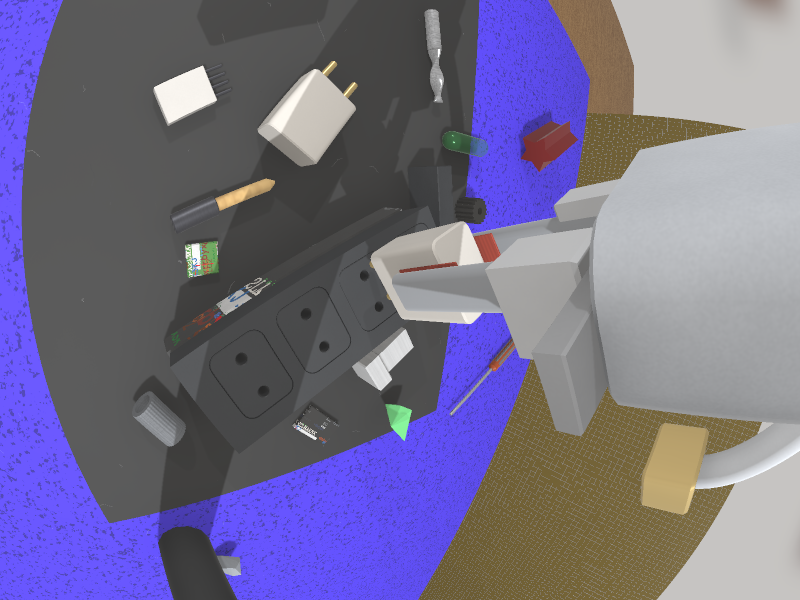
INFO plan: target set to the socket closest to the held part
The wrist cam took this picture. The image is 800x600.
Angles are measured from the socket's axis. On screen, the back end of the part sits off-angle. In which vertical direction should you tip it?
Down

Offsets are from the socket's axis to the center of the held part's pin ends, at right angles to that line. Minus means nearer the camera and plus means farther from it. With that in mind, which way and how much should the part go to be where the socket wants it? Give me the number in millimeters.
-1.4 mm

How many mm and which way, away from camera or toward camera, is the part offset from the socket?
1.4 mm away from the camera.

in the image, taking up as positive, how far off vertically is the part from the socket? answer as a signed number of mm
+6.1 mm
